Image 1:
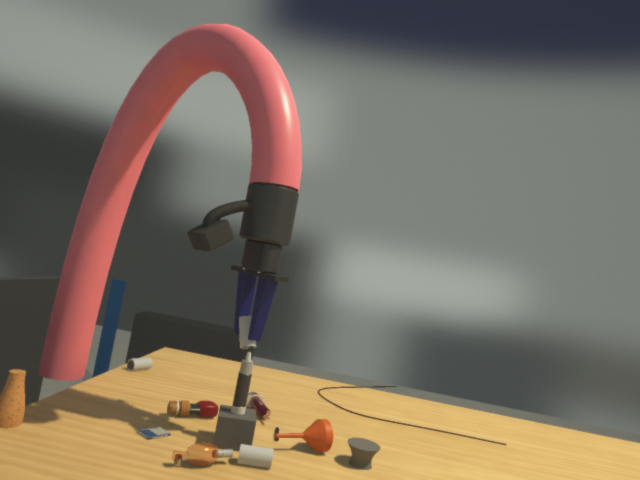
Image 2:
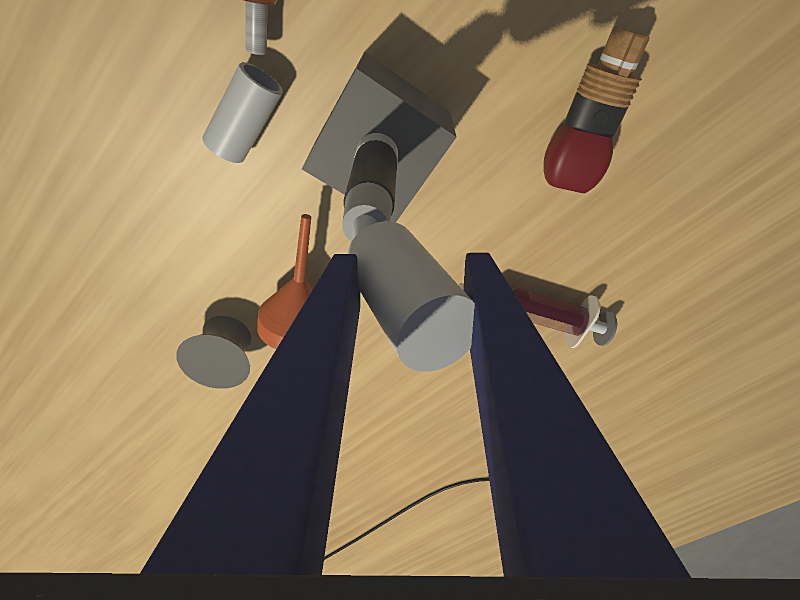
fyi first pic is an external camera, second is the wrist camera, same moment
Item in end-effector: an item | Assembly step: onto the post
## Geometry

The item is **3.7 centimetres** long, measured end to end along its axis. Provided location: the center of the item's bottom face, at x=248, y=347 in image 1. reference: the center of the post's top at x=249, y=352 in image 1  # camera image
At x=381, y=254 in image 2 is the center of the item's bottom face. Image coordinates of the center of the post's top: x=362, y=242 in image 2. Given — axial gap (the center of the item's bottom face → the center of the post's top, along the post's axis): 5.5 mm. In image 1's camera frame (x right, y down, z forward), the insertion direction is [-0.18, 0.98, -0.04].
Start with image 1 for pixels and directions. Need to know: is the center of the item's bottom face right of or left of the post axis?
left

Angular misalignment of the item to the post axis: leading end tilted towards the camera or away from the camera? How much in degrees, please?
towards, 18.4°

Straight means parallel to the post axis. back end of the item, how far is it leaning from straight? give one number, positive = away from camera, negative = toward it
+18.4°

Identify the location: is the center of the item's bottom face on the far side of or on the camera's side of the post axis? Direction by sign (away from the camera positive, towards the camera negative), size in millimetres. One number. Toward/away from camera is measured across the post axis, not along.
+5

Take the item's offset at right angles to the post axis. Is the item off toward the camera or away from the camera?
away from the camera

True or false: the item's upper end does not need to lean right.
false

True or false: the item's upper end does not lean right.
true
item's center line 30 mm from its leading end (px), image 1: x=247, y=323
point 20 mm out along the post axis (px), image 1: x=252, y=336
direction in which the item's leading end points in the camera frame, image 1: [0.09, 0.94, -0.32]
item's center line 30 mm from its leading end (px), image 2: x=426, y=315
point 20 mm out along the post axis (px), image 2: x=356, y=282
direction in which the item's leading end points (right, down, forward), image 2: [-0.37, -0.53, 0.76]
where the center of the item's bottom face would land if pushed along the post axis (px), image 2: x=382, y=245
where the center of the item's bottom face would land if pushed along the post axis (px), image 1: x=247, y=351
